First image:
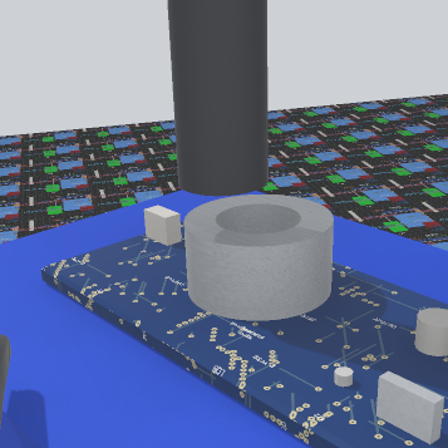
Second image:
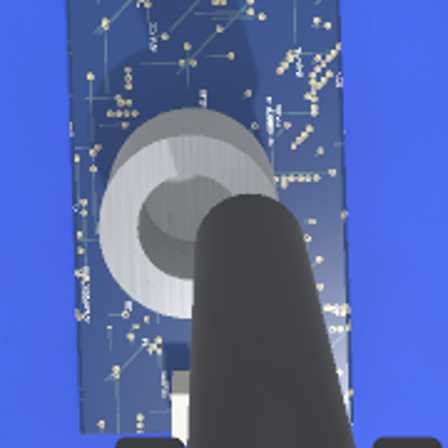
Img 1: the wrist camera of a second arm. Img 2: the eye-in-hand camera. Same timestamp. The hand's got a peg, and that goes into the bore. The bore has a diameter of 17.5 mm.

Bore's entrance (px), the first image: [258, 218]
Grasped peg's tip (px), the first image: [223, 181]
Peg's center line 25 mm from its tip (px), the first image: [218, 44]
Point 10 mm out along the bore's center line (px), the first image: [257, 170]
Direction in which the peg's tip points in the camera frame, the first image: [0.05, 0.89, 0.44]
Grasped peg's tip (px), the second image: [249, 249]
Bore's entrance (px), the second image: [190, 226]
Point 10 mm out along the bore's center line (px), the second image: [188, 254]
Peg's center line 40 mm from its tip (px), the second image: [266, 412]
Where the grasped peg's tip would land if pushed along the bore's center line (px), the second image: [247, 221]
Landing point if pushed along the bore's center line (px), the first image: [225, 231]
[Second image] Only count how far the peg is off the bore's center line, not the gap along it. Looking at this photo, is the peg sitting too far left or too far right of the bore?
It's sitting too far right.
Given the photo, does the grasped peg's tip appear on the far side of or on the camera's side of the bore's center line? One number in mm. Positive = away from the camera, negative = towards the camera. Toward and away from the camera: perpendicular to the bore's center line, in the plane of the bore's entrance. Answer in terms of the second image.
-0.6
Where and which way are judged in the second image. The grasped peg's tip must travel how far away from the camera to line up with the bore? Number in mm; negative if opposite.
+0.6
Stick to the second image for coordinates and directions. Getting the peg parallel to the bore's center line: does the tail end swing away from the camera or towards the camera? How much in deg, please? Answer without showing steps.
0°
